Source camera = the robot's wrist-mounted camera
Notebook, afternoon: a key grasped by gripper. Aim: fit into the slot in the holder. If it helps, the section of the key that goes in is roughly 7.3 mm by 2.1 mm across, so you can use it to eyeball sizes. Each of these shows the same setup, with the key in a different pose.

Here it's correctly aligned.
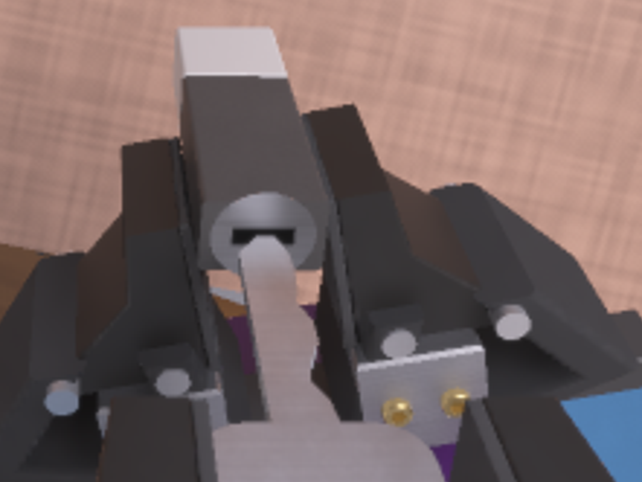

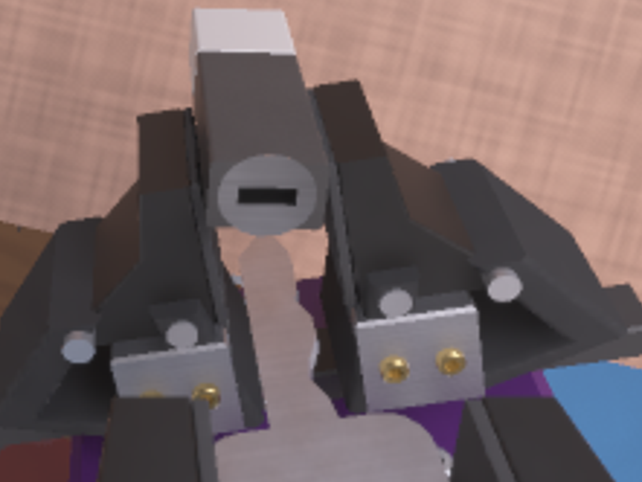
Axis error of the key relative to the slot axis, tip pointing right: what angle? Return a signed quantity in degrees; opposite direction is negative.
-2
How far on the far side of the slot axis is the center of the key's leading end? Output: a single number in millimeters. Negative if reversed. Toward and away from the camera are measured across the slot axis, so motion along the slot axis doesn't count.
-1.4
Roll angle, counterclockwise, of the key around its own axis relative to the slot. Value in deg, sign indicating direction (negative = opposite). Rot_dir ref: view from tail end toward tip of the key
11

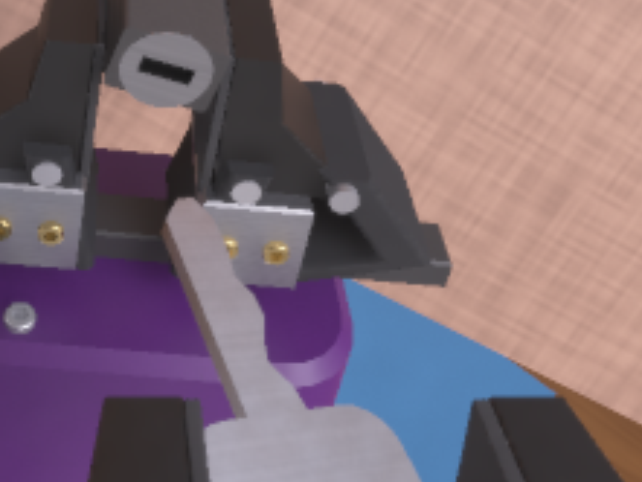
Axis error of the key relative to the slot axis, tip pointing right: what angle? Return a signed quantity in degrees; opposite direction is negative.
-17
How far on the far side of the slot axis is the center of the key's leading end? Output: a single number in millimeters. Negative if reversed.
0.4
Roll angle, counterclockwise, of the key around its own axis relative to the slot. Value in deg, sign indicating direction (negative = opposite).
3

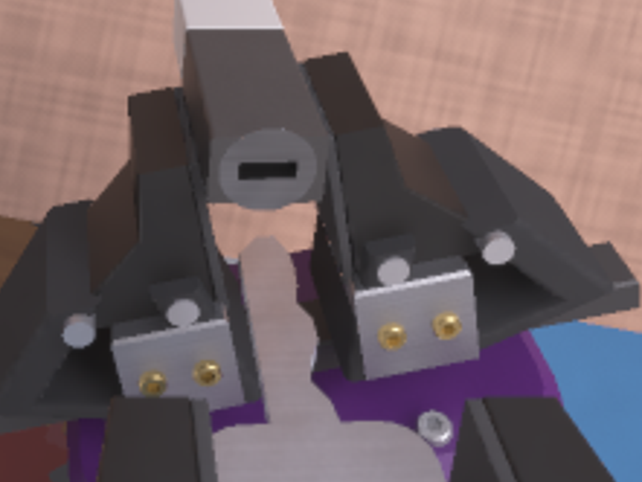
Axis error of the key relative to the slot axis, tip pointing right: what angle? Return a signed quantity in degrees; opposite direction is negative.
2
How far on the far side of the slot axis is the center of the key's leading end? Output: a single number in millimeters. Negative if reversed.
1.2
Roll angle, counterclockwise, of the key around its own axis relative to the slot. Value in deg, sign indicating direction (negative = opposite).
2

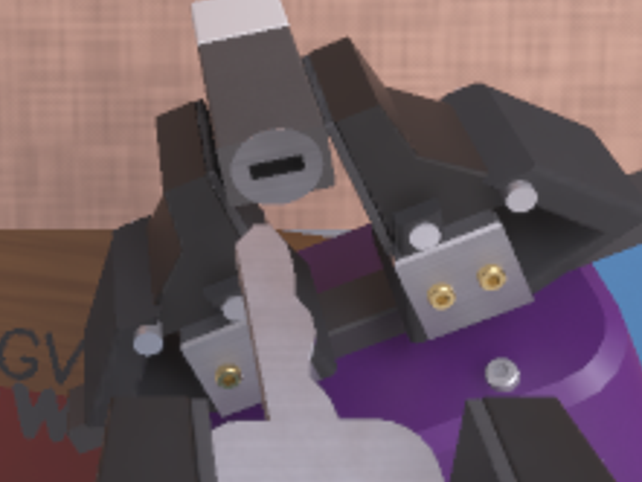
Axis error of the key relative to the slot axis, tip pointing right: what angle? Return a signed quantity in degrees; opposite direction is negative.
0
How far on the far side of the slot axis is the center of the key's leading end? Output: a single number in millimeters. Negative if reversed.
-6.6
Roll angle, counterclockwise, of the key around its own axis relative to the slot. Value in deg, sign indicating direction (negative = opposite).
-14

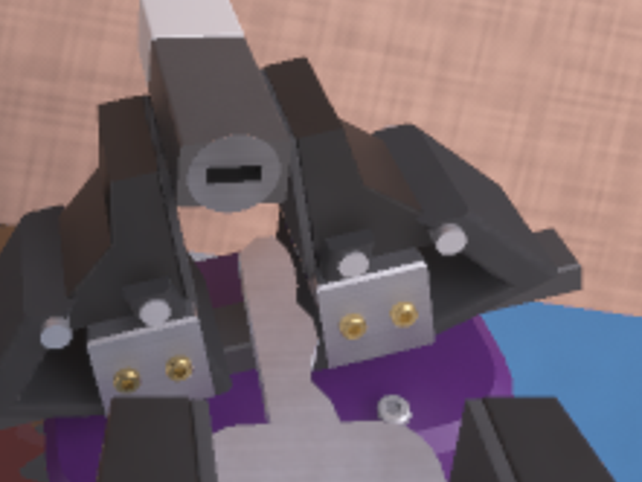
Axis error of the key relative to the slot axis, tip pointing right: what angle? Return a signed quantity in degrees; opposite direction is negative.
5
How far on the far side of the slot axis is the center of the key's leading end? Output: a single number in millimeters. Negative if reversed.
-2.9
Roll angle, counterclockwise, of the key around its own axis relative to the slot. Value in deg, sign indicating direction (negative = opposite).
2

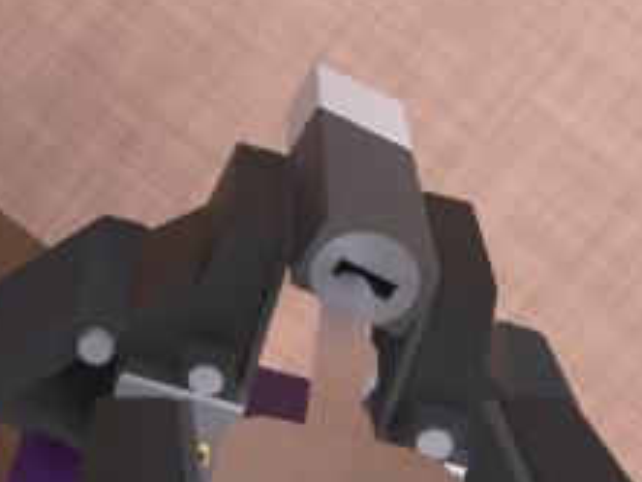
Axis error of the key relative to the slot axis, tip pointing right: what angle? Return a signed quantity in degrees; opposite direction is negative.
6
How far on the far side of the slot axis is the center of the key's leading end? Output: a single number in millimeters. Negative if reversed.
0.1
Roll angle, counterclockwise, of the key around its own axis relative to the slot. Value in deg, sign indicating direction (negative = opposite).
23

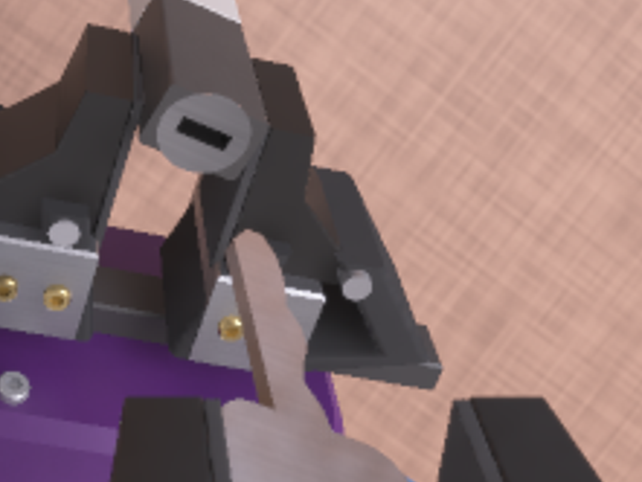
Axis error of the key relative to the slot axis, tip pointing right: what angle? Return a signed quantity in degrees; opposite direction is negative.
-2
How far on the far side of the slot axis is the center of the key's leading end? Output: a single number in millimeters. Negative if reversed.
2.3
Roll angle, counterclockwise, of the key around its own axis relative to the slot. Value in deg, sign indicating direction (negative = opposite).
-2
